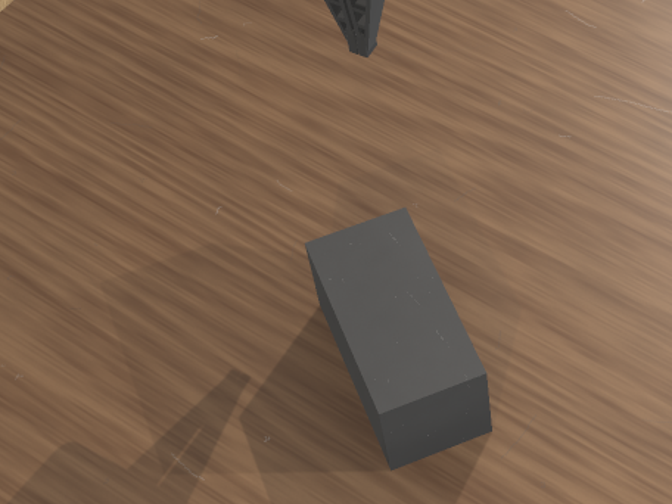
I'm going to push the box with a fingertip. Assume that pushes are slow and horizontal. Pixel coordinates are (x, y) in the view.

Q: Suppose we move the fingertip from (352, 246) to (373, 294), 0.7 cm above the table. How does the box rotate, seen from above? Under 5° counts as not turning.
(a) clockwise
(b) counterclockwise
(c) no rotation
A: c

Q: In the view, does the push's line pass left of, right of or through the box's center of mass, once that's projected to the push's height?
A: Through it

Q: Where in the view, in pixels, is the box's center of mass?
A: (398, 337)

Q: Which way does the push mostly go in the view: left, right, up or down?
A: down
